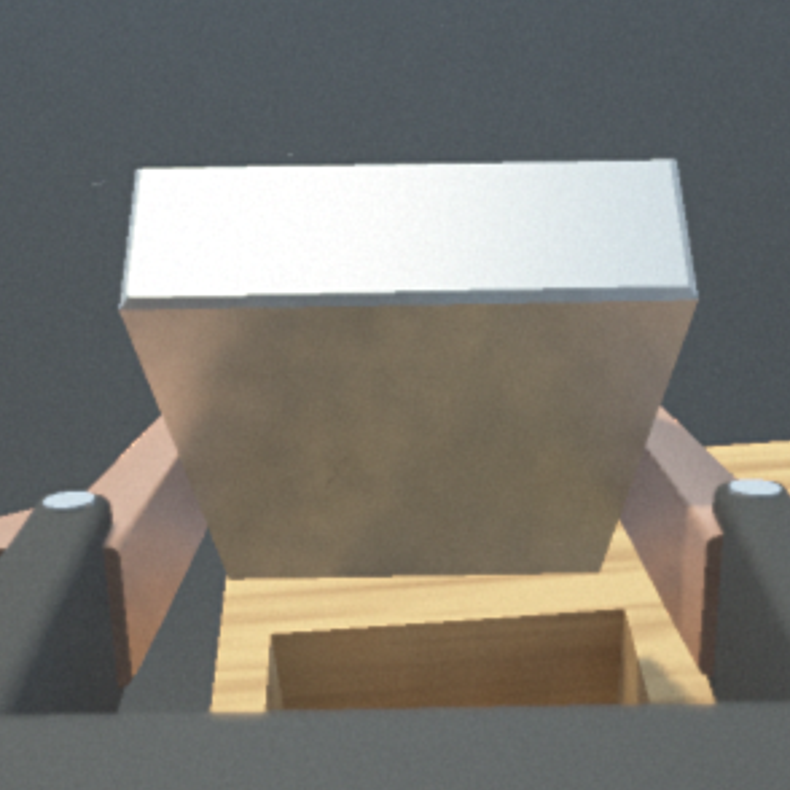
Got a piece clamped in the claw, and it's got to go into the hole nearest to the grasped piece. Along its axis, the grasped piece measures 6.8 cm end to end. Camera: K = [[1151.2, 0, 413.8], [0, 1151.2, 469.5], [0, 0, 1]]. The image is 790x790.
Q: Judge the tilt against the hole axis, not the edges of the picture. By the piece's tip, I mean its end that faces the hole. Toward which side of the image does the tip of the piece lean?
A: Left

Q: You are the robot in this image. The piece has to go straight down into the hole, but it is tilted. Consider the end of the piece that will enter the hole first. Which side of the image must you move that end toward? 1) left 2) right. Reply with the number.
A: 2

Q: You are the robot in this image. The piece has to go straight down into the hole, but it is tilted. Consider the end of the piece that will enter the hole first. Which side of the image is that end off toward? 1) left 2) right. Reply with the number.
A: 1

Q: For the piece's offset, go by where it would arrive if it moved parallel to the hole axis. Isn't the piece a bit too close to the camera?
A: No

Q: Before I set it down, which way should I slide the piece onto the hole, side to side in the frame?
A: Right

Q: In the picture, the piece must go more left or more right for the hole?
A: More right

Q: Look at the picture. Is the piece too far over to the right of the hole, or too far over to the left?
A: left

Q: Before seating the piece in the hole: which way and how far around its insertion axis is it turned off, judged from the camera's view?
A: clockwise 3°

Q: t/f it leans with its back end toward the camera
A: true
